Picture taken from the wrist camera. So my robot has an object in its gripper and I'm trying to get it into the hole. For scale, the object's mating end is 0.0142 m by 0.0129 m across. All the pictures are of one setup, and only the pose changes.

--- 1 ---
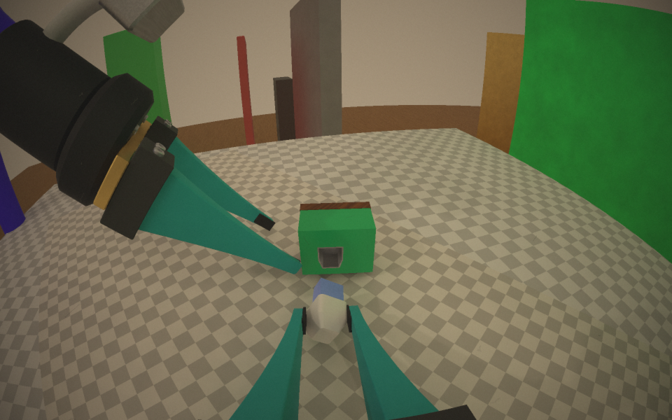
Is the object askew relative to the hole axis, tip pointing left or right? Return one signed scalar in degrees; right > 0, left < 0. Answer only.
2
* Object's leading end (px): x=326, y=289
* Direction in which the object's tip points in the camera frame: [-0.01, -0.52, 0.85]
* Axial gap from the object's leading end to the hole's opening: 24.8 mm

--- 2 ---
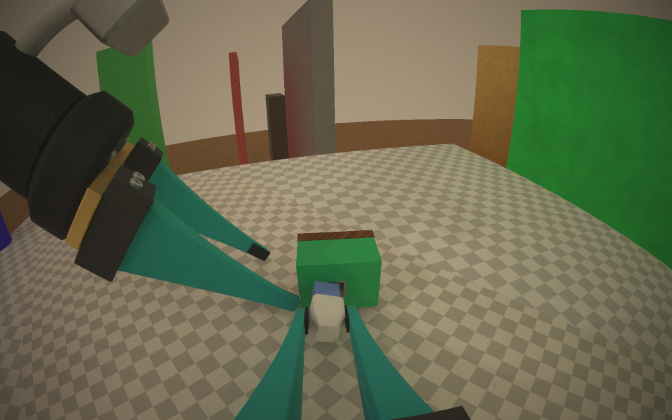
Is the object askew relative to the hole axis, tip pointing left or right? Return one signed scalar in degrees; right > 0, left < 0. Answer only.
0
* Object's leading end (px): x=323, y=292
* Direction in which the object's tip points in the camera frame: [-0.07, -0.42, 0.90]
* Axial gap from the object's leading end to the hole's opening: 1.1 mm

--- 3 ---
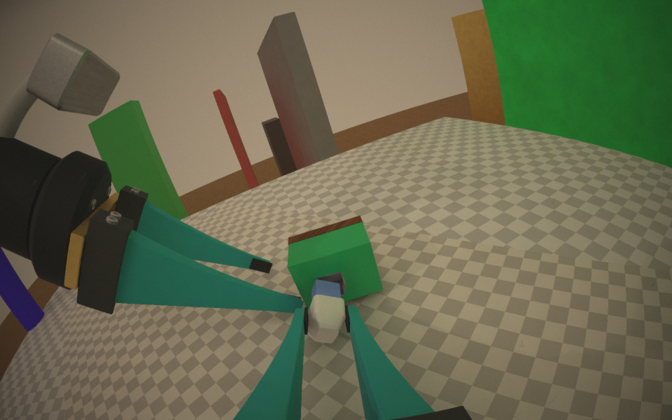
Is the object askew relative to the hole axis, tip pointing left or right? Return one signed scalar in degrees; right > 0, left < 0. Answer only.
3
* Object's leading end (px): x=324, y=290
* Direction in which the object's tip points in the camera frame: [-0.06, -0.50, 0.86]
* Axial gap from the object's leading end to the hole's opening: 1.2 mm

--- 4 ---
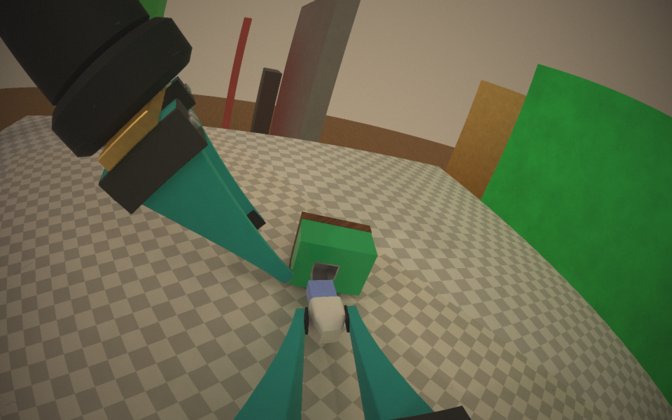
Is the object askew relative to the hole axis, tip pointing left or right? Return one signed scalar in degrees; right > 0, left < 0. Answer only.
-10
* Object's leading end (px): x=318, y=288
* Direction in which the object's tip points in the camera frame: [-0.23, -0.57, 0.79]
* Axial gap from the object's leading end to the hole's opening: 15.0 mm

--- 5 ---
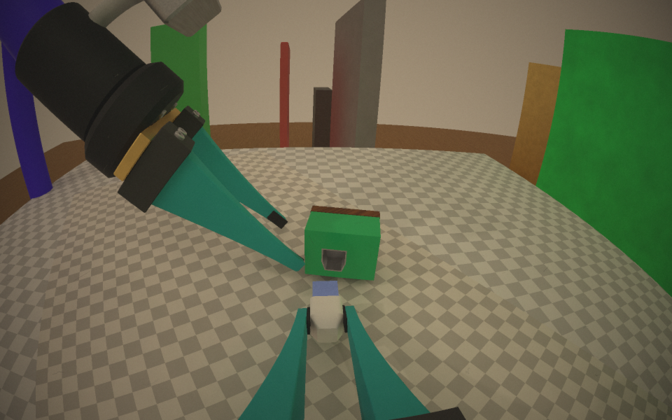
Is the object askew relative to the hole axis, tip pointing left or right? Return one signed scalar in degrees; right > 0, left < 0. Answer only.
-10
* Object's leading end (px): x=324, y=290
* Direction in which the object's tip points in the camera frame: [-0.06, -0.50, 0.86]
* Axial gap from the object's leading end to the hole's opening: 26.8 mm

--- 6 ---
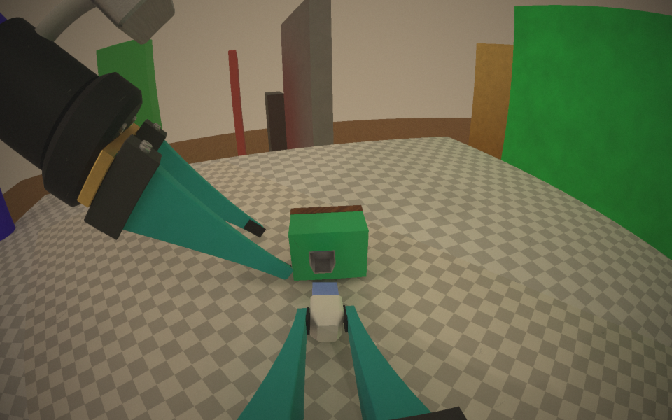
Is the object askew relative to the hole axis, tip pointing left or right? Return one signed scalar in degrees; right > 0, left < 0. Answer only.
-1
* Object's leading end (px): x=324, y=292
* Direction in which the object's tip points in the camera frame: [-0.08, -0.41, 0.91]
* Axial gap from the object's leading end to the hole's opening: 18.8 mm

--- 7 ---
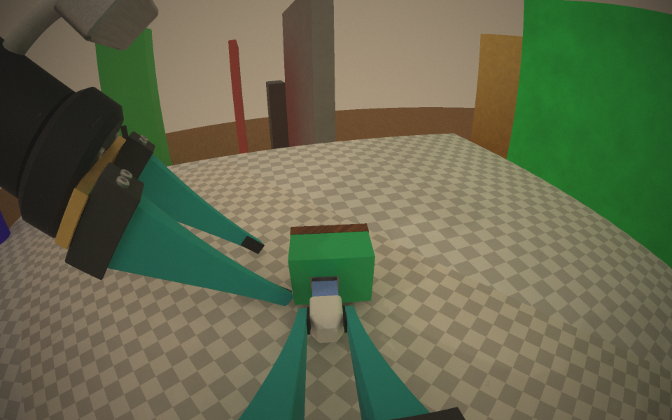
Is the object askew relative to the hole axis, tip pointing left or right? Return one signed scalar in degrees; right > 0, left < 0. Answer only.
0
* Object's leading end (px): x=325, y=290
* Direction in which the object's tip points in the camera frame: [-0.06, -0.50, 0.86]
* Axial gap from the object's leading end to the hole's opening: 2.0 mm
